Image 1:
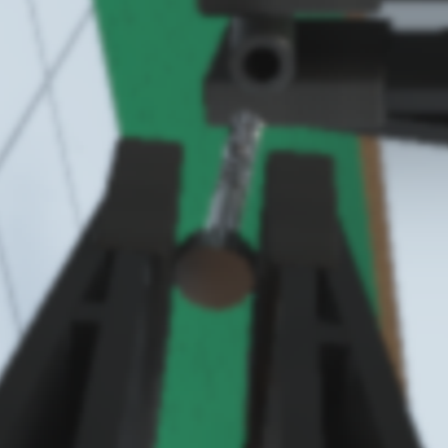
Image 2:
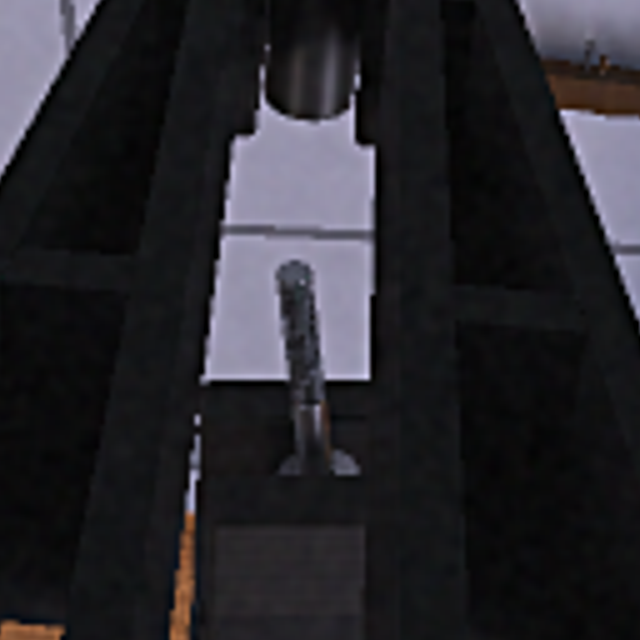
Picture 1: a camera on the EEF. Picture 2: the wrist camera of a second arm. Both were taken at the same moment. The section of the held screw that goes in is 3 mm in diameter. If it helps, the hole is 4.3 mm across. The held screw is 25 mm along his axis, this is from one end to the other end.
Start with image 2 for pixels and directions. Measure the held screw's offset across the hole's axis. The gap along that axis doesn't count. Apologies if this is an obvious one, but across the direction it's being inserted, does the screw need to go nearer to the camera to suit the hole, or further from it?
nearer
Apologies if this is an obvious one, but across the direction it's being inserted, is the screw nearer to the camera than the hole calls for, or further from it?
further
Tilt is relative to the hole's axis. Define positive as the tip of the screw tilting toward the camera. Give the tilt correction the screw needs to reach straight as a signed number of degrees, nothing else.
-6
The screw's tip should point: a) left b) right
b
